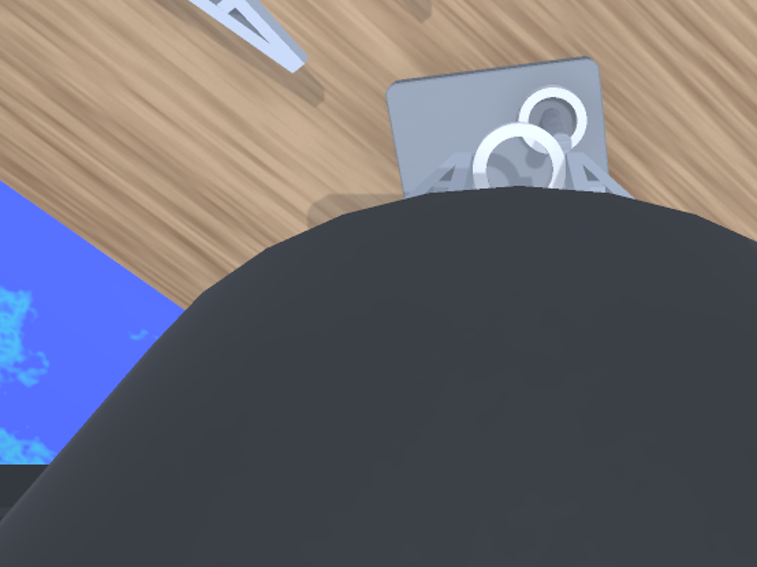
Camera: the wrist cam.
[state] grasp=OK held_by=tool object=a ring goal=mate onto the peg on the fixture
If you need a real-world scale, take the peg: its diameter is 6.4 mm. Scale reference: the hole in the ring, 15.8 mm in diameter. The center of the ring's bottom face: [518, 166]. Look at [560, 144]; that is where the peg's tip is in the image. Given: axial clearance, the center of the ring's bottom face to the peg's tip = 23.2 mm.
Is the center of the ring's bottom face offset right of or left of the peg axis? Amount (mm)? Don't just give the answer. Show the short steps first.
Leading end at [518, 166], peg at [560, 144]
Gap along the axis ≈ 23.2 mm
Pushed straight on, it lands at [516, 143]
Its miss has a component of 44.3 px left
Scale that way ≈ 3.62 px/mm
Offset = 44.3 / 3.62 = 12.2 mm
=> Left, 12.2 mm

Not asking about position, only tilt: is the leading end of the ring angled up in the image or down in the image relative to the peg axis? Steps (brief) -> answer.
Leading end at [518, 166]
10 mm back along its center line: [520, 172]
If it were straight, that would be at [519, 179]
The difference has a component of 6.3 px up in the image
At about 4.21 px/mm, that's 6.3 / 4.21 = 1.5 mm
Its tail end leans asin(1.5 / 10) = 9° that way, so its leading end points down in the image
=> Down

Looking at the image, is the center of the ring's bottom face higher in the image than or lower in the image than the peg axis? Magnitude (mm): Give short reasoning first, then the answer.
Leading end at [518, 166], peg at [560, 144]
Gap along the axis ≈ 23.2 mm
Pushed straight on, it lands at [516, 143]
Its miss has a component of 0.7 px up in the image
Scale that way ≈ 3.51 px/mm
Offset = 0.7 / 3.51 = 0.2 mm
=> Higher, 0.2 mm

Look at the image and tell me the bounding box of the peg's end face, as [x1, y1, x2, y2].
[549, 132, 572, 155]

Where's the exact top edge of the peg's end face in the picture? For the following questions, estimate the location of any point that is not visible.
[560, 132]
